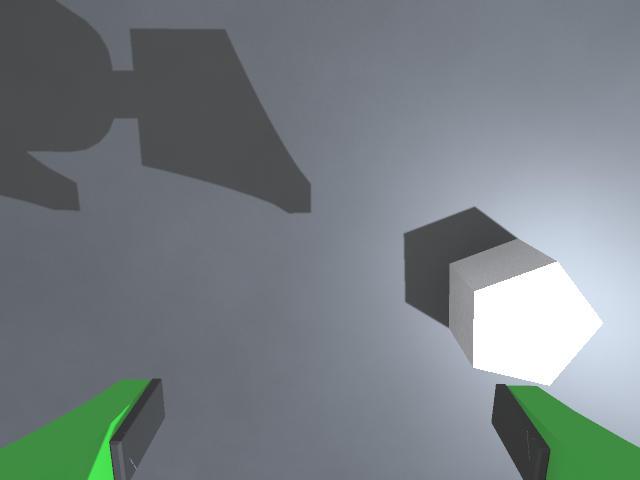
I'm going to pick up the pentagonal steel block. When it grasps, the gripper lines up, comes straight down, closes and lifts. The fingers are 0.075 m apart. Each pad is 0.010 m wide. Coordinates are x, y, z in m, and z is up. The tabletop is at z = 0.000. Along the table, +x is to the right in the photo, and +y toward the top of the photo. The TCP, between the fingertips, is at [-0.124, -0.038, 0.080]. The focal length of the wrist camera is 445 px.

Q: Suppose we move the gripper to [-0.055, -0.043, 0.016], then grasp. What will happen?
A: It's held firmly, and lifts cleanly.
